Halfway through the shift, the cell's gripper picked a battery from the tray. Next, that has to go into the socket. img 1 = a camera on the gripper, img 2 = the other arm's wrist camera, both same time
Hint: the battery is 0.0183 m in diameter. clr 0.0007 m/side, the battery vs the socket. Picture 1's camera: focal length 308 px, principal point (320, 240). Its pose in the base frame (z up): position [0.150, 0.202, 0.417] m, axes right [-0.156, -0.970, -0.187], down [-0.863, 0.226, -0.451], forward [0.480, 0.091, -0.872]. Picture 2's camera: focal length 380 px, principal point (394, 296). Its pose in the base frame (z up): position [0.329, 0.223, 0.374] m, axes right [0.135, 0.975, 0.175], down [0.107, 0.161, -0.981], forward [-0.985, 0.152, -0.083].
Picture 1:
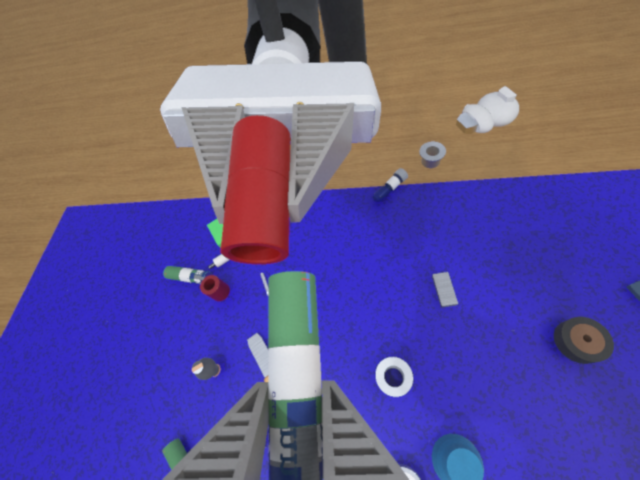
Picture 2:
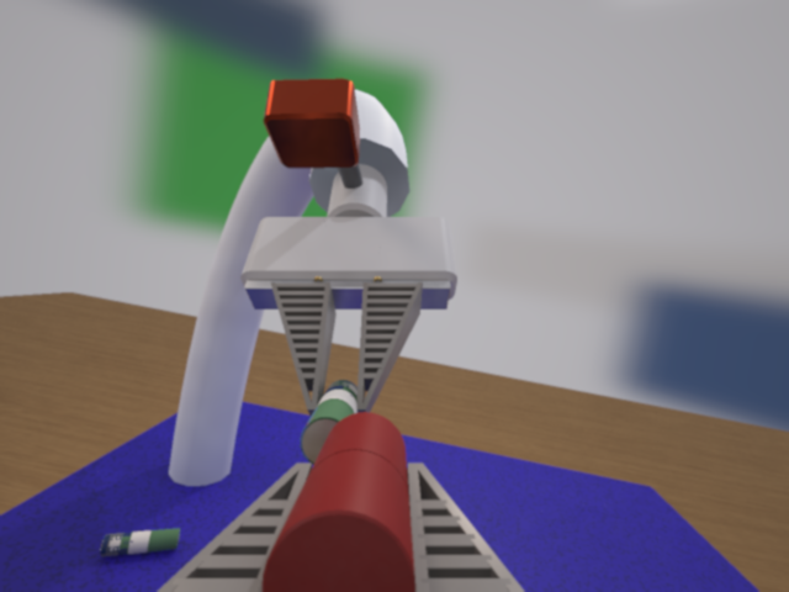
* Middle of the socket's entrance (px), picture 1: (255, 254)
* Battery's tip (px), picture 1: (292, 277)
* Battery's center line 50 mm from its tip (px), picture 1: (296, 422)
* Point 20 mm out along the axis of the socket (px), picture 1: (252, 304)
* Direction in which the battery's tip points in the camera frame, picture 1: [-0.06, -0.92, 0.38]
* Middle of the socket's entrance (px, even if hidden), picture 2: (365, 452)
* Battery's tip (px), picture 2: (325, 442)
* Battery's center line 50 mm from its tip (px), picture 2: (339, 404)
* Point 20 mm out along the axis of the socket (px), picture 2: (369, 432)
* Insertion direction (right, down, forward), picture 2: [0.00, -0.01, -1.00]
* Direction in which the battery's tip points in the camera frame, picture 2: [0.04, -0.01, -1.00]
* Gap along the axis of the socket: 9.7 mm
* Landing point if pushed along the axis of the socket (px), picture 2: (320, 453)
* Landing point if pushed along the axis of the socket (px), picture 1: (292, 253)
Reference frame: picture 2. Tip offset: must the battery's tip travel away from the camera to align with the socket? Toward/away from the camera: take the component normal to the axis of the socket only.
No
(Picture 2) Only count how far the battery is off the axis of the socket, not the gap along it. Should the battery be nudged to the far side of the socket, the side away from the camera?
No
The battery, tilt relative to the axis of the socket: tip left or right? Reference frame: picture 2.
Right
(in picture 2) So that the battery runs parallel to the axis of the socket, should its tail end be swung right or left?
Right
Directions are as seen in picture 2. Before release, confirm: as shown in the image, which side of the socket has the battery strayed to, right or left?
Left
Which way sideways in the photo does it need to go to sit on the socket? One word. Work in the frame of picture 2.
right
